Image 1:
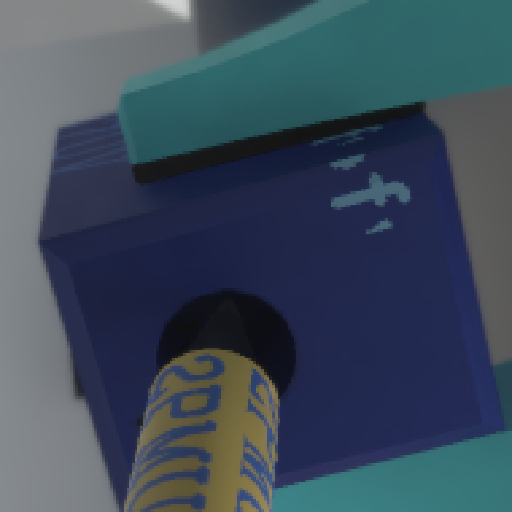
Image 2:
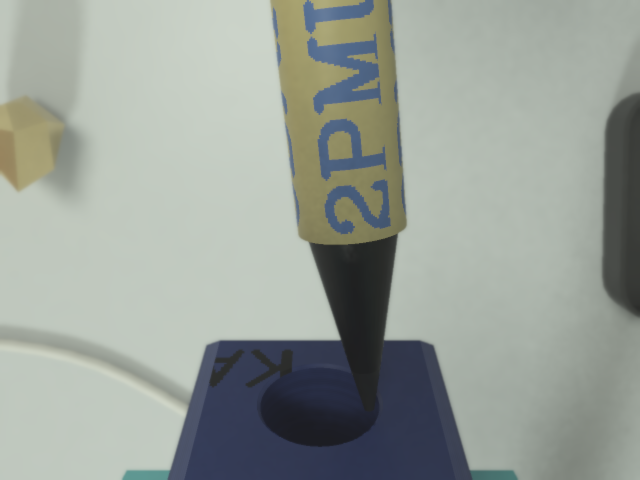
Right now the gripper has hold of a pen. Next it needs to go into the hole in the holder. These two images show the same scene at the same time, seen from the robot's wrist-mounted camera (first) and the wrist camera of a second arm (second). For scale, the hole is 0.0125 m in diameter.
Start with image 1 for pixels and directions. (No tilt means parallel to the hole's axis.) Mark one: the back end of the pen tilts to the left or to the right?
left
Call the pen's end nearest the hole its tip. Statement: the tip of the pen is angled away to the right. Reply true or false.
true
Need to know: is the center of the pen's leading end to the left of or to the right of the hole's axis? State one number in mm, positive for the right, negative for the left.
1
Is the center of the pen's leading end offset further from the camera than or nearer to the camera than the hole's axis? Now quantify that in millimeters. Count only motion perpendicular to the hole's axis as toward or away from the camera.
Nearer, 5 mm
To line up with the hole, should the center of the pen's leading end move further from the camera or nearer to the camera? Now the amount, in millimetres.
Further, 5 mm
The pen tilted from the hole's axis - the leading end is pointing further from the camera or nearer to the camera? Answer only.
Nearer
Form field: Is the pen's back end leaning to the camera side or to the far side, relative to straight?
The back end leans 7° to the far side.
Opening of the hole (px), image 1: [226, 359]
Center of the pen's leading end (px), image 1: [228, 303]
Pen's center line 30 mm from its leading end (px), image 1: [203, 478]
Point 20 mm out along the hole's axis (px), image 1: [242, 442]
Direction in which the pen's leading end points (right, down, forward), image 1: [0.11, -0.47, 0.87]
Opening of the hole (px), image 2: [319, 401]
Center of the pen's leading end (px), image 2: [369, 408]
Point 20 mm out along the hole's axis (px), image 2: [319, 226]
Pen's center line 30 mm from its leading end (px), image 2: [341, 112]
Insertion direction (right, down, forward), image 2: [0.00, 0.91, 0.42]
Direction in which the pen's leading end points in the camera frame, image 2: [0.11, 0.95, 0.28]
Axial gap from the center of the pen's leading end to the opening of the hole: 0 mm
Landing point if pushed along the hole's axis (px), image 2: [369, 410]
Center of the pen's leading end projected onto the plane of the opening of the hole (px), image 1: [228, 302]
